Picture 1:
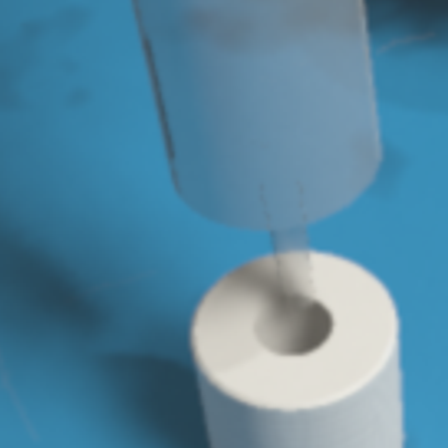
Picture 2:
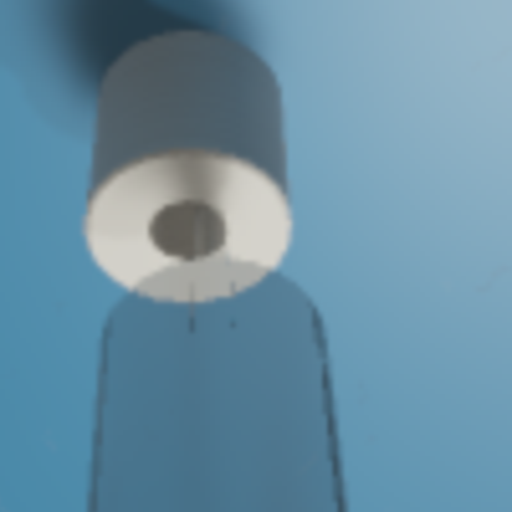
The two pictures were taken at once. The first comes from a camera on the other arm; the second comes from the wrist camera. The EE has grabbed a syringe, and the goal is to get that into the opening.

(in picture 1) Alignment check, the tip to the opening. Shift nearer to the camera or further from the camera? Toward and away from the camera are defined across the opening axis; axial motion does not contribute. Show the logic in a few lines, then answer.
Picture 1: tip at (299, 297), opening at (293, 325)
Picture 2: tip at (210, 218), opening at (187, 230)
Let g be the gap along the axis, d the offset away from picture 1's camera, and s the offset to the right in picture 1
s ≈ 0.9 mm
In picture 1 it looks 2.6 mm out along the axis: 0.65 g + 0.76 d = 2.6
In picture 2 it looks -1.1 mm out along the axis: 0.7 g - 0.63 d + 0.34 s = -1.1
Solving: g = 0.6 mm, d = 2.9 mm
=> Nearer

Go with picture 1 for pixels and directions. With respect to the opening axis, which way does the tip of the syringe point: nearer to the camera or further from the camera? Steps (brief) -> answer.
If it were straight, the syringe would be seen about 41° from end-on
It's seen about 47° from end-on
Its rear end leans 47 - 41 = 6° further from the camera, so its tip points nearer to the camera
=> Nearer

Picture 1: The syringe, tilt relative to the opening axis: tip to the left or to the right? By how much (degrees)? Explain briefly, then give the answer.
Tip at (299, 297)
30 mm back along its center line: (255, 39)
If it were straight, that would be at (272, 61)
The difference has a component of 14.6 px to the left
At about 11.95 px/mm, that's 14.6 / 11.95 = 1.2 mm
Its rear end leans asin(1.2 / 30) = 2° that way, so its tip points to the right
=> 2° right

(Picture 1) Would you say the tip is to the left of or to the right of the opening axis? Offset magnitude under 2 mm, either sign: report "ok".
ok
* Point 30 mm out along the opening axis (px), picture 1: (265, 91)
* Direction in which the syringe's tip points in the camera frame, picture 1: [0.06, 0.66, 0.75]
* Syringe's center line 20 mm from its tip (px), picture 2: (214, 376)
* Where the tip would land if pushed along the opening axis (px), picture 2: (210, 214)
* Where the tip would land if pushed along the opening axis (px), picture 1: (300, 301)

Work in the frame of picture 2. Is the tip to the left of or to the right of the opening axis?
Right

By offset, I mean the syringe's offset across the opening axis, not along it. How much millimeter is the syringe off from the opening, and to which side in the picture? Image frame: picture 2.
2.2 mm to the right

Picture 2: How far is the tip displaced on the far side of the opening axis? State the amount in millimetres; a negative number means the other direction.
-2.1

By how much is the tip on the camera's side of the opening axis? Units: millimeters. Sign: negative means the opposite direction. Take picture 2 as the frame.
2.1
